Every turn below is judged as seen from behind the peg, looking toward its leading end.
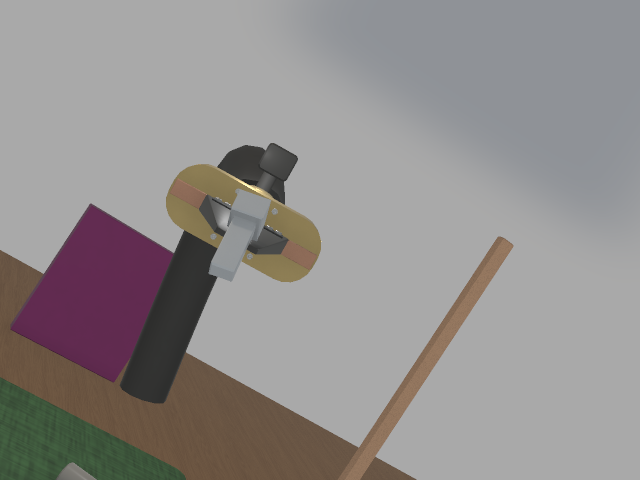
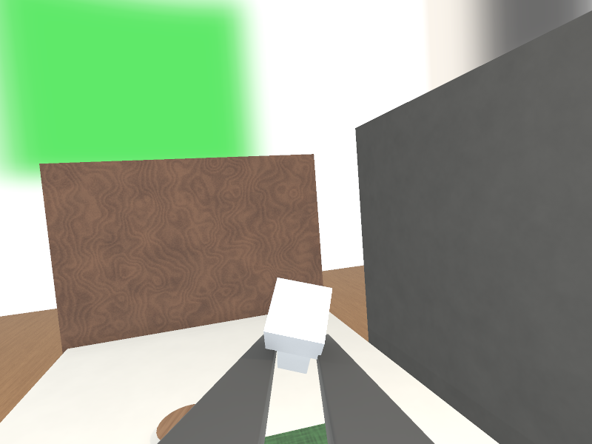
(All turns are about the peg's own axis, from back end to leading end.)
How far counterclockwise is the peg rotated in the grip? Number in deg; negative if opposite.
-11

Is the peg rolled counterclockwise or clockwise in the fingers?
clockwise

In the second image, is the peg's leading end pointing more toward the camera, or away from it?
away
